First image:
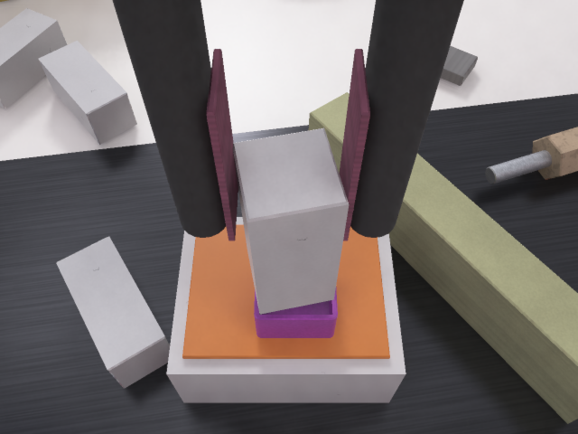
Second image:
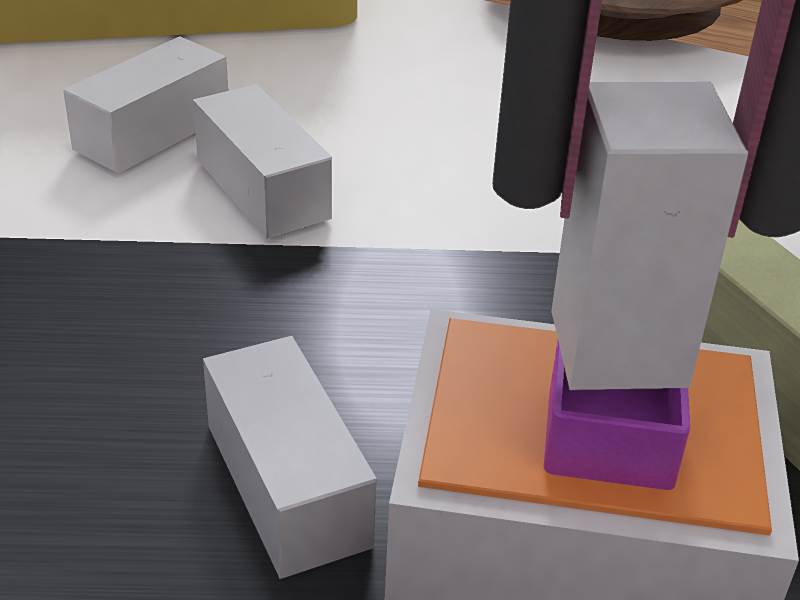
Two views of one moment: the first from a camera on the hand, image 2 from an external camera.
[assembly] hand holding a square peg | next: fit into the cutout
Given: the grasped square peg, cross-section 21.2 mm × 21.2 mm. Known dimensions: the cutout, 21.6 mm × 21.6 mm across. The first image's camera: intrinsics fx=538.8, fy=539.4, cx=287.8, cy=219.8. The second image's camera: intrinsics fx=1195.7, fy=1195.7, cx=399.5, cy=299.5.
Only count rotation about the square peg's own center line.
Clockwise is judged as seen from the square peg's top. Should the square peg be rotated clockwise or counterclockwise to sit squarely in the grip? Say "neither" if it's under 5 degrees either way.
Clockwise
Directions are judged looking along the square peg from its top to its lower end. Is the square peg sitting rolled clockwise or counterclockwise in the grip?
Counterclockwise
